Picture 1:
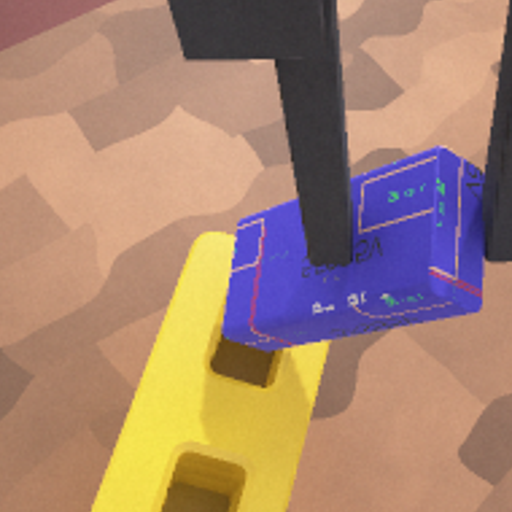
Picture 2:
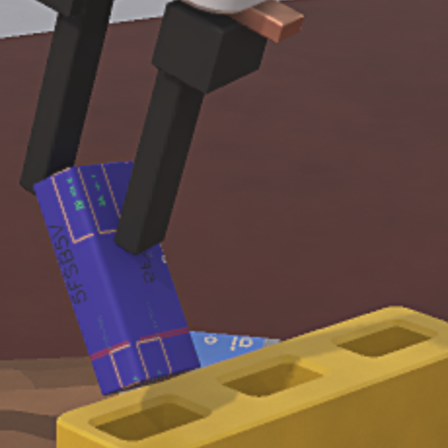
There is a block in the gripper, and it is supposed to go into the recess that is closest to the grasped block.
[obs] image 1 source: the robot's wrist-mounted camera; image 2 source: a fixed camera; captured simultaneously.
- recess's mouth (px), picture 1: (258, 322)
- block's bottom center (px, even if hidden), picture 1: (255, 284)
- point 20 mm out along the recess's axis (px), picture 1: (270, 290)
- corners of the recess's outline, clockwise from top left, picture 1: (244, 260), (304, 280), (273, 388), (207, 368)
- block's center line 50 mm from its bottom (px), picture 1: (401, 244)
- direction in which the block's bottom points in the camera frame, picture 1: [-0.73, 0.19, 0.66]
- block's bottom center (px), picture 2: (152, 381)
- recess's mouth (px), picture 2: (150, 417)
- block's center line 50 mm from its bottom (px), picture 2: (99, 222)
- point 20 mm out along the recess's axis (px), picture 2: (152, 355)
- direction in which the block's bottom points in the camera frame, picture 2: [0.32, 0.95, -0.06]
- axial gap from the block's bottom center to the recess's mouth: 14 mm
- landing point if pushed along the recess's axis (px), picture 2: (151, 424)
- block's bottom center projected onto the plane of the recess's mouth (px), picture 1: (247, 306)
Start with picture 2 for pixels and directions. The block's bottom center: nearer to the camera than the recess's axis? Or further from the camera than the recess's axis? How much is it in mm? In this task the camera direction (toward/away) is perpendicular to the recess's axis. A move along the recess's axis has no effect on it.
nearer, 5 mm
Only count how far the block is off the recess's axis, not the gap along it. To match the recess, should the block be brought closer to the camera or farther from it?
Farther
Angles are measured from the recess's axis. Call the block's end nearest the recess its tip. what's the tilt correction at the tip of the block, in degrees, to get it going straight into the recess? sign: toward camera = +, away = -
-26°
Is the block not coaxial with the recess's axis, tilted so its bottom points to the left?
no
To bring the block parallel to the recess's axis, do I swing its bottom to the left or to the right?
left
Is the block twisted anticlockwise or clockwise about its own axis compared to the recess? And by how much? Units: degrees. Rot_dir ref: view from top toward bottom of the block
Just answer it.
anticlockwise, 12°
